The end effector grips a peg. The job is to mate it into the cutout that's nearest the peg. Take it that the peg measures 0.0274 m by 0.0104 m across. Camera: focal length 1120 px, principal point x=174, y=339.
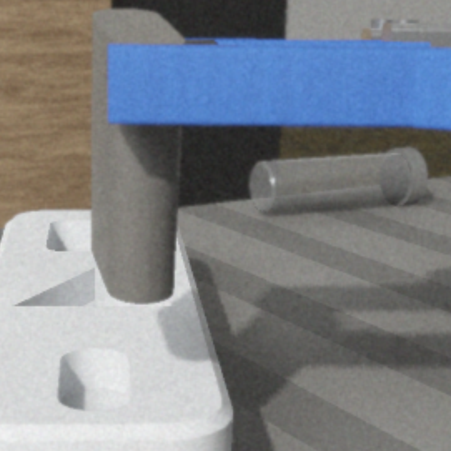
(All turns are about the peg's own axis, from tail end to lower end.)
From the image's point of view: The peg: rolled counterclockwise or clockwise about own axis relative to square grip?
Counterclockwise

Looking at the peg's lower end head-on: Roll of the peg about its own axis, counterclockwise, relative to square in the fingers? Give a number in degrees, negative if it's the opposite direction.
-9

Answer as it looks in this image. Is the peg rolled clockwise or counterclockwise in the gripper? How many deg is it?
Counterclockwise, 9 degrees

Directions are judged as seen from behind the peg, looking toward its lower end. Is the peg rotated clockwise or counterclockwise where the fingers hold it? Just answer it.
Counterclockwise
